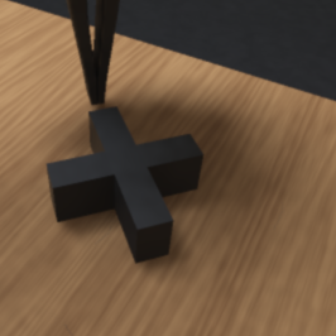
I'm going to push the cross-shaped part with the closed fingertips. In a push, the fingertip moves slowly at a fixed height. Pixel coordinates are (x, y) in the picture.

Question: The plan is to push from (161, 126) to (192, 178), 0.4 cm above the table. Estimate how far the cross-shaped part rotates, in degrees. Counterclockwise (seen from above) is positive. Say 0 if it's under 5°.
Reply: -24
